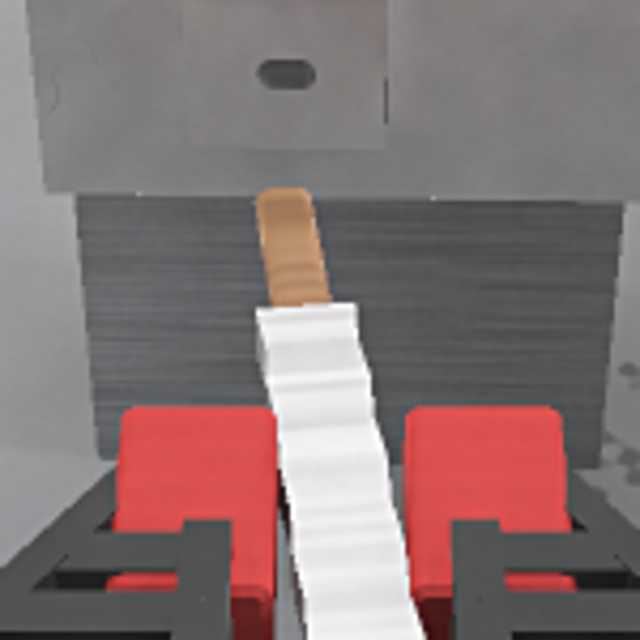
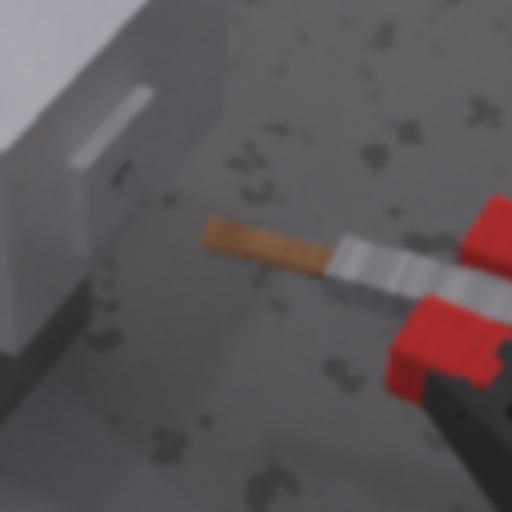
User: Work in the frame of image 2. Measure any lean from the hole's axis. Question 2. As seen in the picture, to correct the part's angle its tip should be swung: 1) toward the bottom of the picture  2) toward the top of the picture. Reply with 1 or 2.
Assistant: 2
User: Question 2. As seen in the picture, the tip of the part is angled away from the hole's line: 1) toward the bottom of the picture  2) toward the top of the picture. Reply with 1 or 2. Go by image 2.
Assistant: 1
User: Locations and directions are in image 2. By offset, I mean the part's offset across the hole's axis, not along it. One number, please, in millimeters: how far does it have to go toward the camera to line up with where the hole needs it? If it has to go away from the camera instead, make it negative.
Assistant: +2.5 mm
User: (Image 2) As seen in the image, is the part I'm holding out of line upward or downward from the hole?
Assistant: downward
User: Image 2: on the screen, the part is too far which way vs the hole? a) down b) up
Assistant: a
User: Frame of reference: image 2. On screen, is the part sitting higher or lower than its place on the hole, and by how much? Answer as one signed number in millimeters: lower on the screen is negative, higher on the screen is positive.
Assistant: -2.1 mm
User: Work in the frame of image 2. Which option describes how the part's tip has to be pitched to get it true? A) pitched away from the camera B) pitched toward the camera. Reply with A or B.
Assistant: A
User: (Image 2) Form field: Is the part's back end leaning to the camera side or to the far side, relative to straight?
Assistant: The back end leans 6° to the far side.
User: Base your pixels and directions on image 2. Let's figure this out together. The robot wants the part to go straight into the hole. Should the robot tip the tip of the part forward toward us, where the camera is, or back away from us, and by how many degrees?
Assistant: Back away from us, 6 degrees.
